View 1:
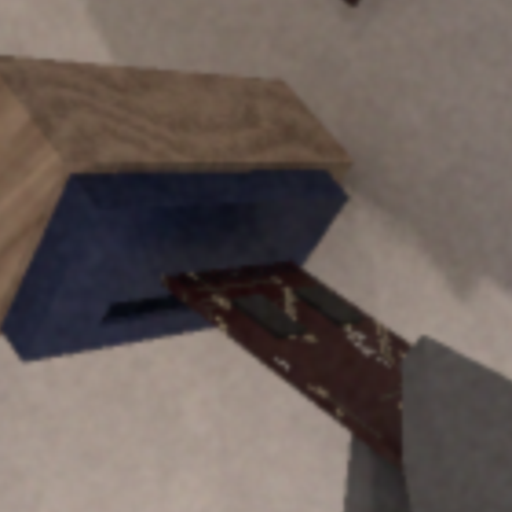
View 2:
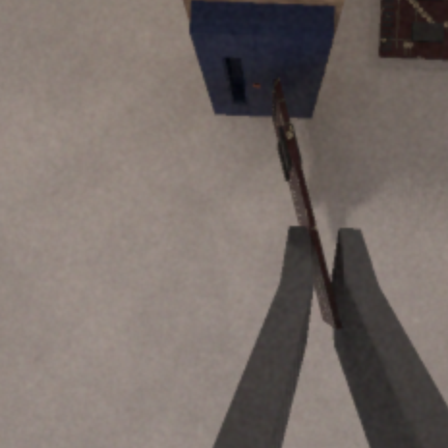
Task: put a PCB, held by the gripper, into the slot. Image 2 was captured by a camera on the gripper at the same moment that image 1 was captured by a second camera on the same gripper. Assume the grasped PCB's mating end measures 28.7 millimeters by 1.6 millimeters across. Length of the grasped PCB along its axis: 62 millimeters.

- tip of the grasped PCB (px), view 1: (229, 271)
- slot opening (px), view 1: (182, 303)
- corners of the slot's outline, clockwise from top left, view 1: (112, 306), (252, 286), (242, 301), (103, 323)
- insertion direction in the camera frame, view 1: [-0.59, -0.75, 0.29]
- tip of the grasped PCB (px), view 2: (275, 99)
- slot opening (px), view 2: (236, 83)
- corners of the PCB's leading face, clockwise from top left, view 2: (272, 79), (279, 77), (277, 116), (271, 117)
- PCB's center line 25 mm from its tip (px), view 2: (297, 189)
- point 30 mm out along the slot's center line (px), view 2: (231, 196)
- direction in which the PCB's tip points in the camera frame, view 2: [-0.24, -0.97, 0.04]
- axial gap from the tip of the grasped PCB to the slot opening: 3.1 mm
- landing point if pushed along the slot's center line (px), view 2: (275, 88)
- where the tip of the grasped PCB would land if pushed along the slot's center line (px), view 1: (218, 257)
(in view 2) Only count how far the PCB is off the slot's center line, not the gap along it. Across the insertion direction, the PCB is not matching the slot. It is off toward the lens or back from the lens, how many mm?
Back from the lens, 1.6 mm.
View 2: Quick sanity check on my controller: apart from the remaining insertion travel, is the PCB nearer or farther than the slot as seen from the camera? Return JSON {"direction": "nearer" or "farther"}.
{"direction": "farther"}
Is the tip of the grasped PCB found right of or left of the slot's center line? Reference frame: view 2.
right
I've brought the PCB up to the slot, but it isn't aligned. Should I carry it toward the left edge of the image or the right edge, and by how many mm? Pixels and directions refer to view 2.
The left edge, 10.4 mm
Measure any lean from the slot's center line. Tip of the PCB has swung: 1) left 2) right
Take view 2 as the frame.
1
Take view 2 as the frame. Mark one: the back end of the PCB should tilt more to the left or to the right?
left
